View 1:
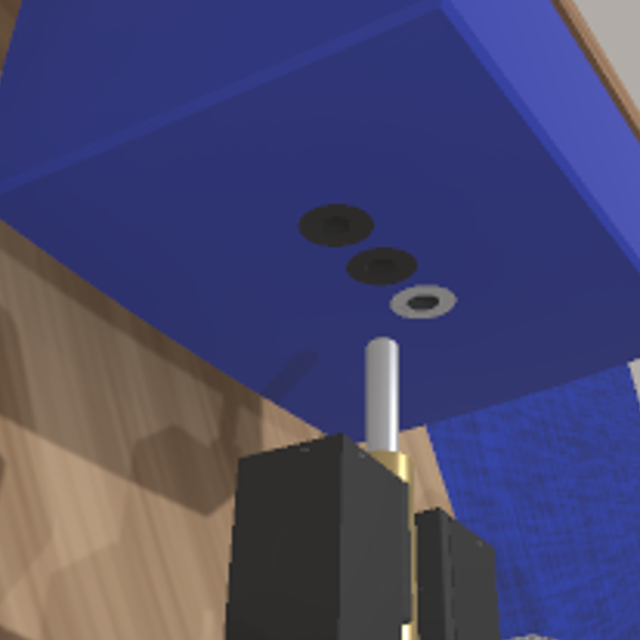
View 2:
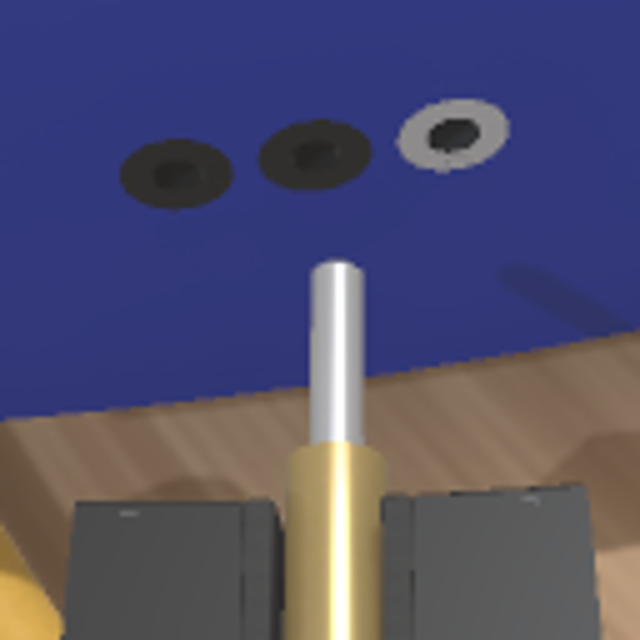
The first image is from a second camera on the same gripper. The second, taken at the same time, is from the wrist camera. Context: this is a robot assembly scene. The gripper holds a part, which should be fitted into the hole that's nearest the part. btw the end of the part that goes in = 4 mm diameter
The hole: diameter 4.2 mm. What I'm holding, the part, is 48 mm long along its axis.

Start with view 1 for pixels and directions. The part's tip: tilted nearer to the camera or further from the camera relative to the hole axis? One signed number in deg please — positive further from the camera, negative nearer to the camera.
6

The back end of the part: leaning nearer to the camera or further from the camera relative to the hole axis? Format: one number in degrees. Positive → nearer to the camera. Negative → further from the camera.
6

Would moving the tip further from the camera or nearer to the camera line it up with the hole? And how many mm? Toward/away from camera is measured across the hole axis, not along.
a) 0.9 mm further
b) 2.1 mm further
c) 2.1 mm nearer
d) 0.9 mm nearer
d

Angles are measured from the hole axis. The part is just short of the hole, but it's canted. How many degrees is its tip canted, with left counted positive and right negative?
-3°

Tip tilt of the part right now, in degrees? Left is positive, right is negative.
-3°
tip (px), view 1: [382, 343]
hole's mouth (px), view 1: [382, 266]
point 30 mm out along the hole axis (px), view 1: [397, 472]
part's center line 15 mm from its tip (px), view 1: [382, 443]
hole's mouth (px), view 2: [315, 156]
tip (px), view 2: [337, 269]
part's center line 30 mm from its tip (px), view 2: [336, 609]
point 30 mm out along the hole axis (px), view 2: [361, 464]
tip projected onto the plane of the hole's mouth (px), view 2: [321, 162]
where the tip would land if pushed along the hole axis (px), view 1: [377, 270]

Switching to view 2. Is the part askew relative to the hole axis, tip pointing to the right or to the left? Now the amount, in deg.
right, 7°

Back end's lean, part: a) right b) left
b
